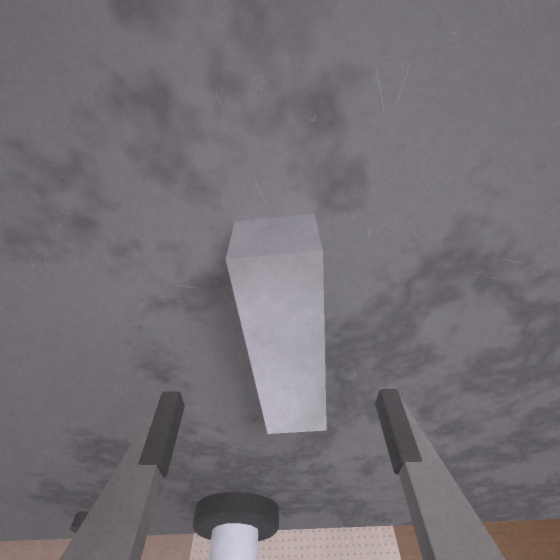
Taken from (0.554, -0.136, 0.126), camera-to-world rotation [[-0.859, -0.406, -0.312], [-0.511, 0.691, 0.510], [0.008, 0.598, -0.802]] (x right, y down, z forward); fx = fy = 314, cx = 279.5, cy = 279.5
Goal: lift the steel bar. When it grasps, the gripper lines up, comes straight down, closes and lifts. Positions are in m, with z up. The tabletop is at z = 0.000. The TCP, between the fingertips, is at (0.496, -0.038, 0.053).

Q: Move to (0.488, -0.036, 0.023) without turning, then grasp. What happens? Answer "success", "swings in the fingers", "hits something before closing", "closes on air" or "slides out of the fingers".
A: success

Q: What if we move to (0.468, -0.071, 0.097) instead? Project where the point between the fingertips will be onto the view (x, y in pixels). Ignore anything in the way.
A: (436, 516)

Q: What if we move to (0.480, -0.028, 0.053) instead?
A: (298, 419)

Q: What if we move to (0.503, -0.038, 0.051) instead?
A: (264, 389)

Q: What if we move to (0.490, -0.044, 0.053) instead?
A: (300, 395)

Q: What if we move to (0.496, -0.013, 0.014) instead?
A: (255, 356)

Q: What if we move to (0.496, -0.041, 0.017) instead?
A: (282, 329)

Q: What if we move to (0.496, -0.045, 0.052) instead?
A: (288, 388)
